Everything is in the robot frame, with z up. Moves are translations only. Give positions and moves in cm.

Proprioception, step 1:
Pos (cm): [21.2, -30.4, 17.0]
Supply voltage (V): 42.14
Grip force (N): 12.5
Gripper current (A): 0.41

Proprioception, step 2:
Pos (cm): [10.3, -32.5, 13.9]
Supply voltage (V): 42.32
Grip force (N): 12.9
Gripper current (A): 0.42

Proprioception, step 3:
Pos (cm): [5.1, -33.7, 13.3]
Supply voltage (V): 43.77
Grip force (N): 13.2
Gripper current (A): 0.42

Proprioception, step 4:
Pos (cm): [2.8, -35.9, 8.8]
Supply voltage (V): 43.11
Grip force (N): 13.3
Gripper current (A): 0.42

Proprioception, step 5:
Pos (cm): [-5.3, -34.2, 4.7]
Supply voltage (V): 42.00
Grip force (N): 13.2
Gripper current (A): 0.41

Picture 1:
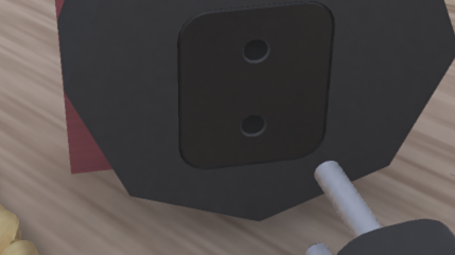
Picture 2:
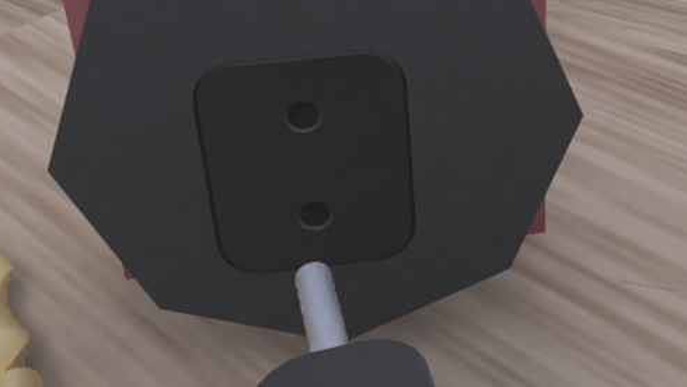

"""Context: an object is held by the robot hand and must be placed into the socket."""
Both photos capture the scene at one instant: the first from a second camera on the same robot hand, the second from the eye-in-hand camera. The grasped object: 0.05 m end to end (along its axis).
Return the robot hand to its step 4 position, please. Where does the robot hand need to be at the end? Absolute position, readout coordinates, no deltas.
[2.8, -35.9, 8.8]
